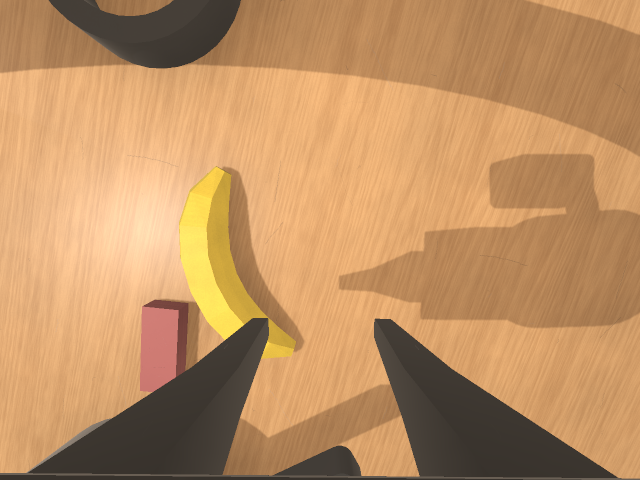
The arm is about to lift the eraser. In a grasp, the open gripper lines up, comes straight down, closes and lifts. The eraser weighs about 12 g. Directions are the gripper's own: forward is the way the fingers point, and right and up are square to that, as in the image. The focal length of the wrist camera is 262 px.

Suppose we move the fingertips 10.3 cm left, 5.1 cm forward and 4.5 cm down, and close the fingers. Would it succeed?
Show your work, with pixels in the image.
Open fingertips: (126, 356) and (196, 357)
Their height above the table: 0.7 cm
Way in: clear.
The fingers overlap it by 0.5 cm from their tips.
Width at the pads: 2.2 cm
Once gripped, the pads press on it about 5° from head-on.
Weight: about 12 g
Center of mass: (164, 346), 0.7 cm horizontally from the middle of where it's gripped
The pads can hold that.
Answer: Yes

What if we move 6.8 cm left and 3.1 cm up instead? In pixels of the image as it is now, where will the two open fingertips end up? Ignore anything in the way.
(102, 254) and (210, 255)

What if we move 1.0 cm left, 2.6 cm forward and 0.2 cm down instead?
(260, 309) and (345, 309)

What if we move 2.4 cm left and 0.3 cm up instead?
(212, 318) and (318, 319)

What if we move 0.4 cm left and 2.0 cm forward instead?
(268, 308) and (357, 309)

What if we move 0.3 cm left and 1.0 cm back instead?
(257, 338) and (372, 338)

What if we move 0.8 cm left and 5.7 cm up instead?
(244, 191) and (356, 191)

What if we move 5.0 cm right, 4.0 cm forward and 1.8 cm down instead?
(367, 325) and (444, 326)
